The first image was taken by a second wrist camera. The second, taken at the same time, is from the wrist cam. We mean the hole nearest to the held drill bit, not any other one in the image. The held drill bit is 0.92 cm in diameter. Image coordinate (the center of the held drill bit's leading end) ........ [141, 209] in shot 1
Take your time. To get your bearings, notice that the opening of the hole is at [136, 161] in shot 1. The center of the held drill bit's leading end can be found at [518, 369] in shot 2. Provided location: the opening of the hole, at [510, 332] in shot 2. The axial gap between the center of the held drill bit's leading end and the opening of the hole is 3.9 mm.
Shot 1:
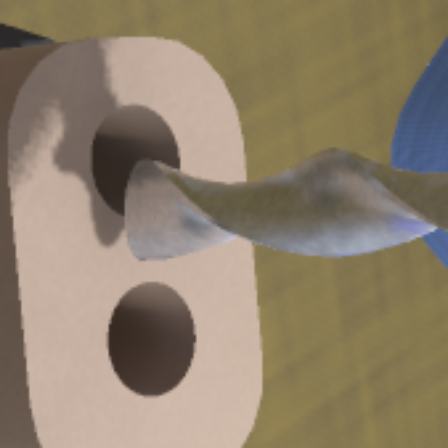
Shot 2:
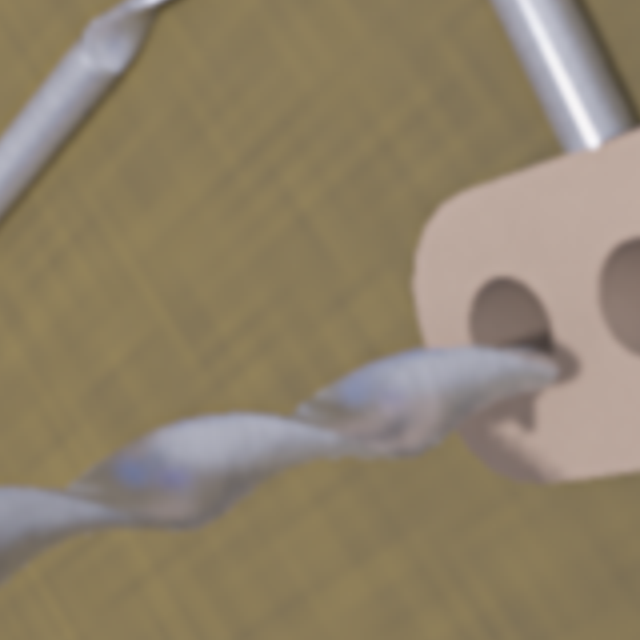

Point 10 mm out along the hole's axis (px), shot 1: [211, 156]
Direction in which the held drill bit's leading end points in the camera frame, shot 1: [-0.80, 0.02, 0.60]
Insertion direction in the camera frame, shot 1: [-0.80, 0.03, 0.60]
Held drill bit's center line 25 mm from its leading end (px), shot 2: [292, 442]
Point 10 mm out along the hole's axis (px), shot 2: [423, 359]
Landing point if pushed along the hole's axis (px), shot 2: [552, 358]
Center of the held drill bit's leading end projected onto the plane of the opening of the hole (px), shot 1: [113, 211]

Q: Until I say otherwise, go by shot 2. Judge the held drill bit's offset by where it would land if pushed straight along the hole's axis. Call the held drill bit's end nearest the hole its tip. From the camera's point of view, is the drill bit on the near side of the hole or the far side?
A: The near side.

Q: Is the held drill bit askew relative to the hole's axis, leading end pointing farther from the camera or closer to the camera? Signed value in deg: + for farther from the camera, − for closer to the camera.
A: 0

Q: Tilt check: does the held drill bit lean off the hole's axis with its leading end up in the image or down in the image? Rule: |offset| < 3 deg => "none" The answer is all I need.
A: none

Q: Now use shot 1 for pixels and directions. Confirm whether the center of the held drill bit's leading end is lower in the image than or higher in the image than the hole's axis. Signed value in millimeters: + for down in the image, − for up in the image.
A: 4.4
